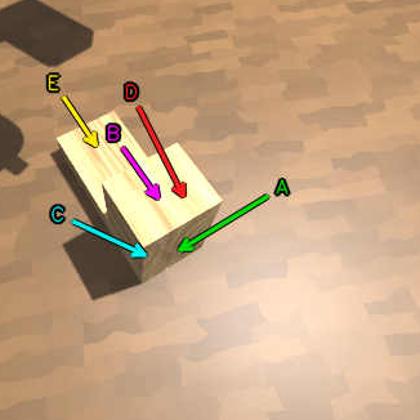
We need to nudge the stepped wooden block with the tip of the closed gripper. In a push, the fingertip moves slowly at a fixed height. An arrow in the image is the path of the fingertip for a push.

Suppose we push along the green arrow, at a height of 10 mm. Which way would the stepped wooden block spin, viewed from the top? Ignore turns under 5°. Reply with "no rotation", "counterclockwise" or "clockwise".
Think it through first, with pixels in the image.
The push goes from (266, 196) to (180, 249).
In the image, it goes mostly left.
The center of mass is at (141, 200). Projected to the push's height, it's at (141, 211).
The push's line passes below the center of mass.
Pushing left, below the center of mass, turns it clockwise.
Answer: clockwise
